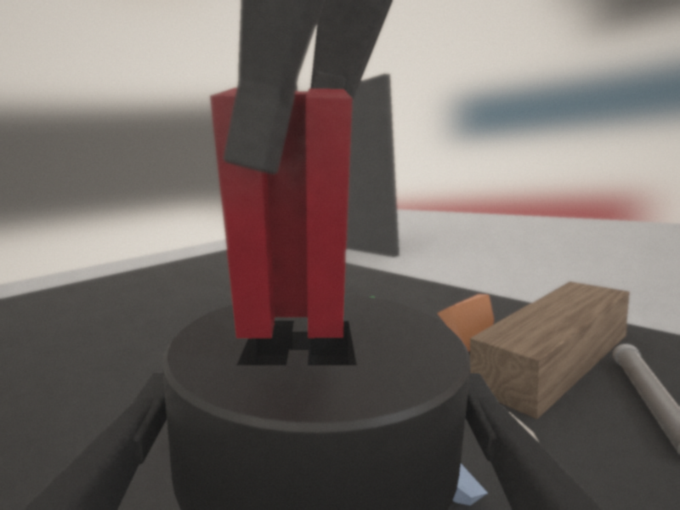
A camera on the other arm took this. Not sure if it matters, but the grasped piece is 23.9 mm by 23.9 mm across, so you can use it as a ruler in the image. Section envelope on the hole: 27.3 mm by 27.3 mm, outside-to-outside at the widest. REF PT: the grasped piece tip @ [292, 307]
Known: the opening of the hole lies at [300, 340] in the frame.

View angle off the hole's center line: 66°
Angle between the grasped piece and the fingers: 20°
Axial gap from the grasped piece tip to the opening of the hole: 9.2 mm
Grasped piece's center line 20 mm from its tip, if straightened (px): [292, 229]
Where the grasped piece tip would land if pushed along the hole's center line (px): [292, 341]
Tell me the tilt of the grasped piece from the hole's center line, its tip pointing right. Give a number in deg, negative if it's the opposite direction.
1
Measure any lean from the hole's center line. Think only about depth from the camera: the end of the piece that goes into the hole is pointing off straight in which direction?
Away from the camera
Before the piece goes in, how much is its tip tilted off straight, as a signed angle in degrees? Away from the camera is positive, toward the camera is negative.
+14°
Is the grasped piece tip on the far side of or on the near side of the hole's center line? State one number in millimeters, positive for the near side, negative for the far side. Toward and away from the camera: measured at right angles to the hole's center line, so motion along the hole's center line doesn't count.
1.0
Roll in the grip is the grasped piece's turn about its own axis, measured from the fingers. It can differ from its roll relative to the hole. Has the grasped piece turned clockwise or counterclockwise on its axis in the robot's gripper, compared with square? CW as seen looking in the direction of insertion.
Counterclockwise
